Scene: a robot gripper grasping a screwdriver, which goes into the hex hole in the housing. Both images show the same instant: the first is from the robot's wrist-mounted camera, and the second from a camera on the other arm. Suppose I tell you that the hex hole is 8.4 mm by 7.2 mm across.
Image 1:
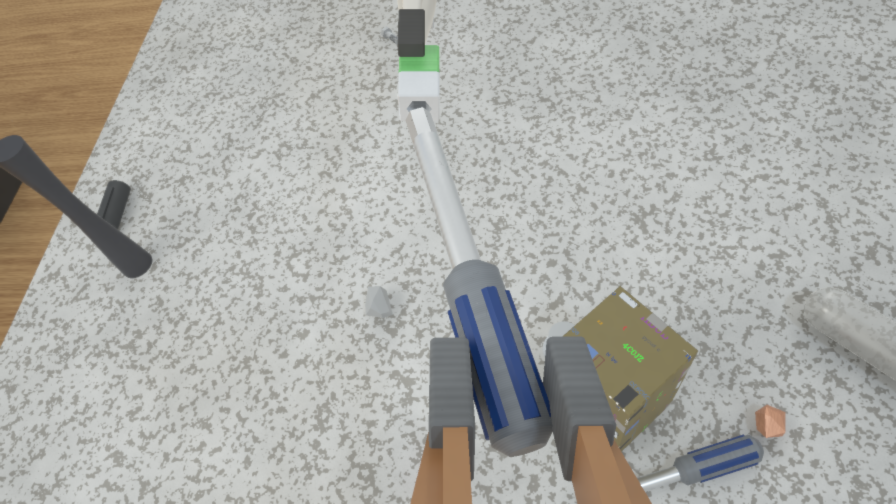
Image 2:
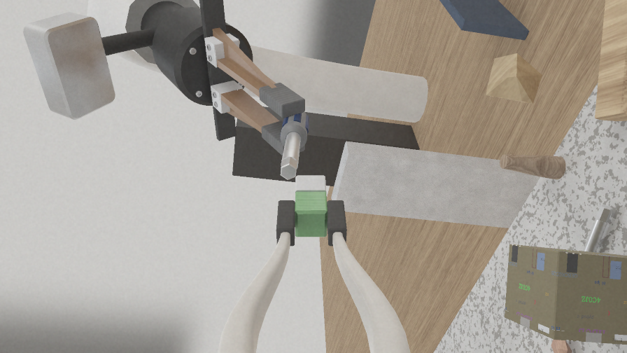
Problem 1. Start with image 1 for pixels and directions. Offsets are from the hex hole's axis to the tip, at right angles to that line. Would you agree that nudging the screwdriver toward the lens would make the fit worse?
Yes
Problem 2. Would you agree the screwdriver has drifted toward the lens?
Yes
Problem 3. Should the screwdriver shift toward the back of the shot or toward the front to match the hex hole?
Toward the back
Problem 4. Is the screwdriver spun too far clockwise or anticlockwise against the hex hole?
anticlockwise
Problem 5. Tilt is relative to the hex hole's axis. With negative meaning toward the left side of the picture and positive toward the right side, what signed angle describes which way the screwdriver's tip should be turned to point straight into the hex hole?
+15°
